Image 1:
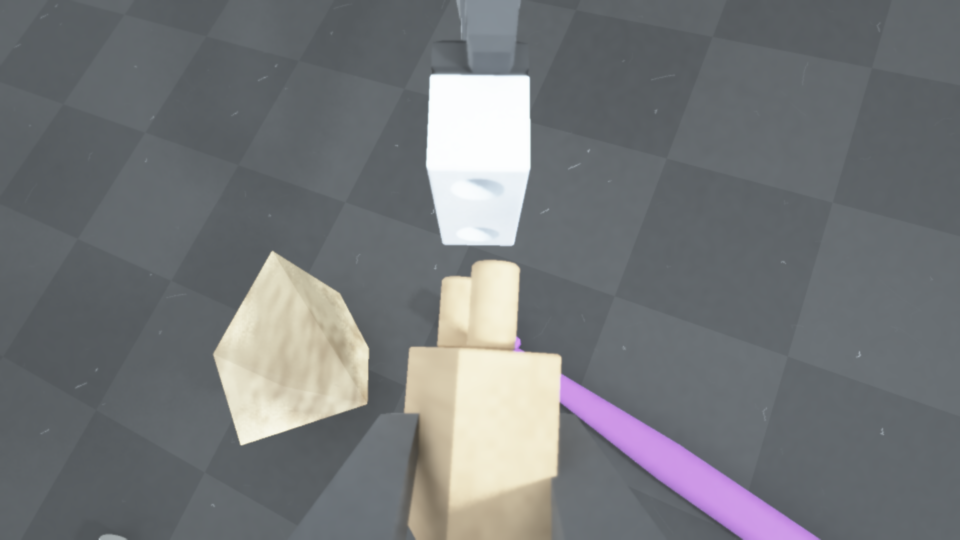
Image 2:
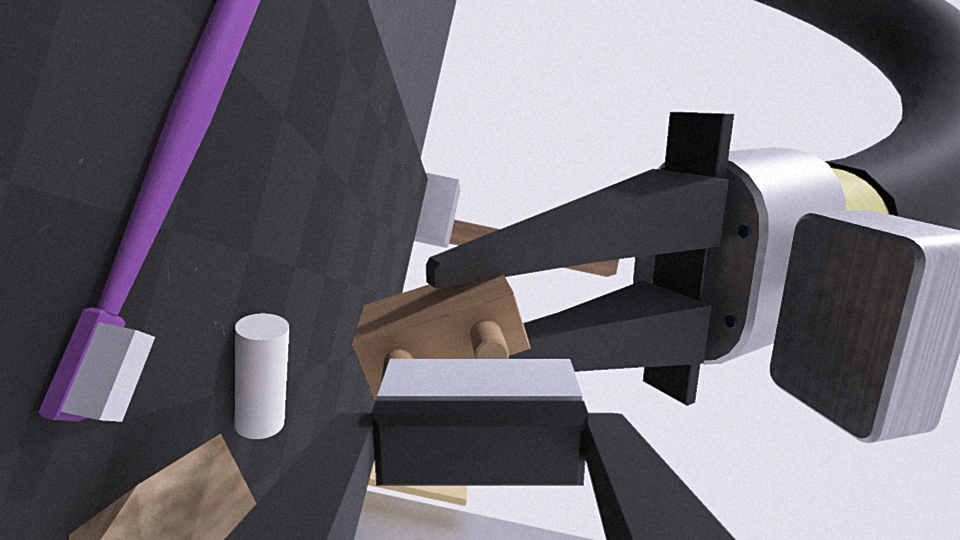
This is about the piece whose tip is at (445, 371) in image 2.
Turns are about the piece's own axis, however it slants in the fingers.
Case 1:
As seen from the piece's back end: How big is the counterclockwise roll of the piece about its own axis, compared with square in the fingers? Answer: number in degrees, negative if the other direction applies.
-17

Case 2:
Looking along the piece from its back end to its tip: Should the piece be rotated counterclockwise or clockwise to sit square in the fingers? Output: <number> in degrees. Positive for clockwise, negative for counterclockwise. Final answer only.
-17

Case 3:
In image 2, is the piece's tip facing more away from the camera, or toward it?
toward
